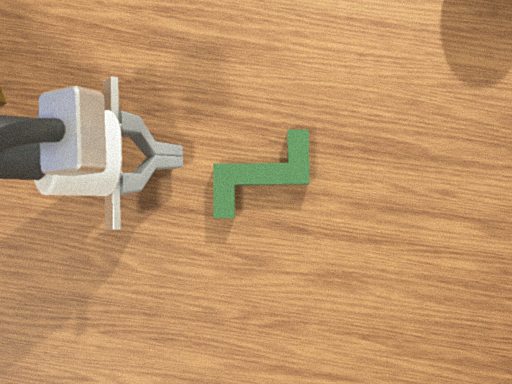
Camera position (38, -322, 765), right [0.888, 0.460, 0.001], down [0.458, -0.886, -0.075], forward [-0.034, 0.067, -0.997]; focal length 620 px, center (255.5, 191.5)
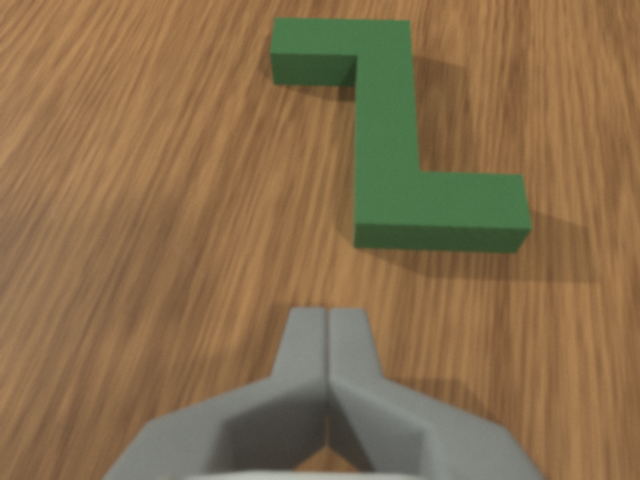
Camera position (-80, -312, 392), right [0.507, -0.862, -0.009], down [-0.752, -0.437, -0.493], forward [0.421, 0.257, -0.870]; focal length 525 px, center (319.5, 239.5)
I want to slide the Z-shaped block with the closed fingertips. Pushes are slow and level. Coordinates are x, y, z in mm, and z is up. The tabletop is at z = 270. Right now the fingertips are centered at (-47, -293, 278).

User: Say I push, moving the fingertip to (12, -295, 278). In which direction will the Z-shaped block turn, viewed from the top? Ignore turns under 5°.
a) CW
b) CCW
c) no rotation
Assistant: b

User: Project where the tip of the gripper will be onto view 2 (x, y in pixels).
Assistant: (442, 163)

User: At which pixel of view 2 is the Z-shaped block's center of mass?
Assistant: (384, 124)

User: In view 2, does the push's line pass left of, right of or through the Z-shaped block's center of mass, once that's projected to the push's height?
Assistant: Right of it
